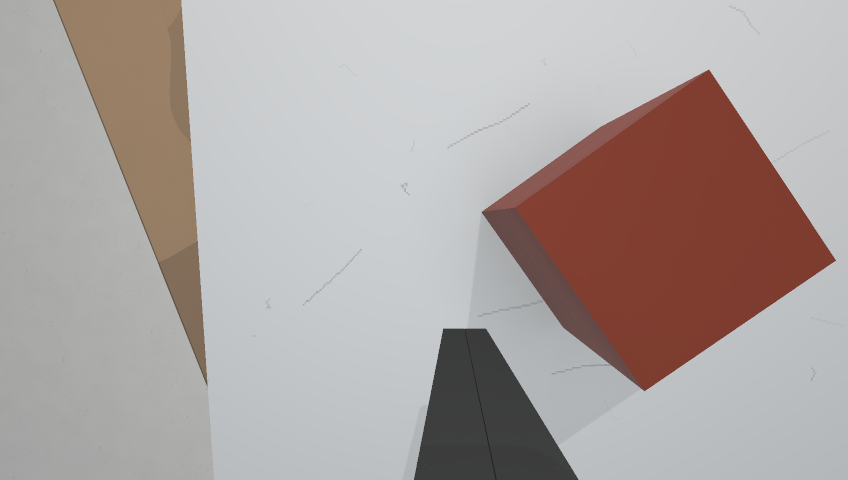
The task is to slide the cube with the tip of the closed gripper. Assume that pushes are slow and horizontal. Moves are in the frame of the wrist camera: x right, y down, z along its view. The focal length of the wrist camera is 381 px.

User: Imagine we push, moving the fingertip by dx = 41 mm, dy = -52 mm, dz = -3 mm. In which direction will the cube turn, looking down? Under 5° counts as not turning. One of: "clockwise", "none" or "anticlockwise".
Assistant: clockwise
